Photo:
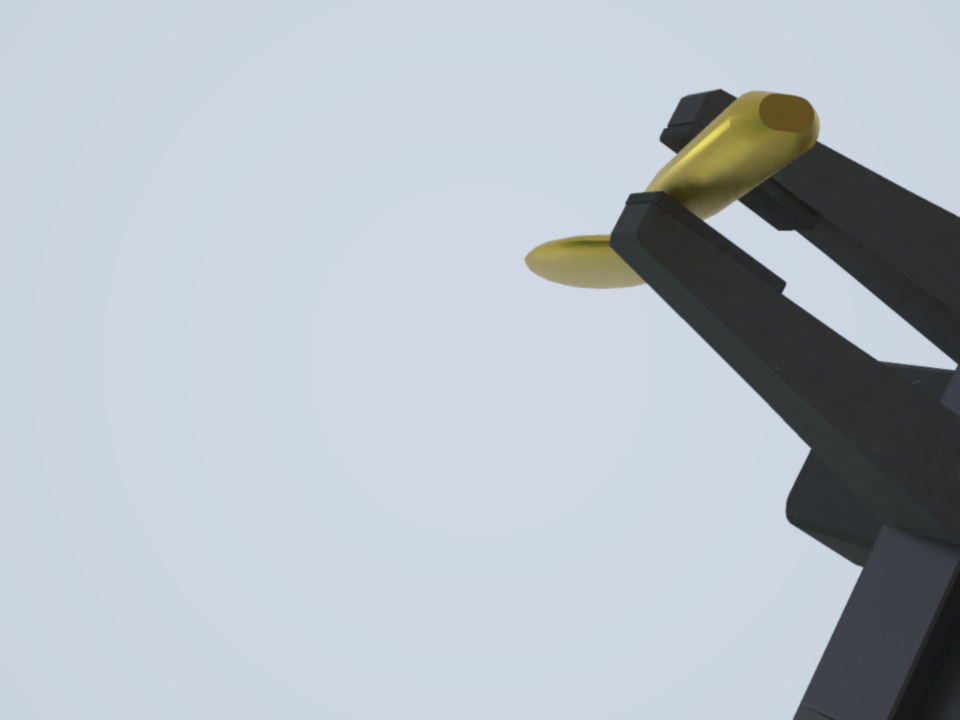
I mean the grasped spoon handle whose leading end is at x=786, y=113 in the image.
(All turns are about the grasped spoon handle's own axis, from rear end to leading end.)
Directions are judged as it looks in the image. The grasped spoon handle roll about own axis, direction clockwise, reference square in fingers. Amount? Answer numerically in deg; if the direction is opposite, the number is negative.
-22

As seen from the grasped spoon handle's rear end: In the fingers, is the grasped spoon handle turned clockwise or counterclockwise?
Clockwise

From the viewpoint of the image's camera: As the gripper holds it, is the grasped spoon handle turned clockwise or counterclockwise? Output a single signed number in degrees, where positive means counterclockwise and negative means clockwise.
22

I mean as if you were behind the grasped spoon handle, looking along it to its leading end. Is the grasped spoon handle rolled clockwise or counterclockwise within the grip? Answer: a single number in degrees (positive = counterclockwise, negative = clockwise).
-22
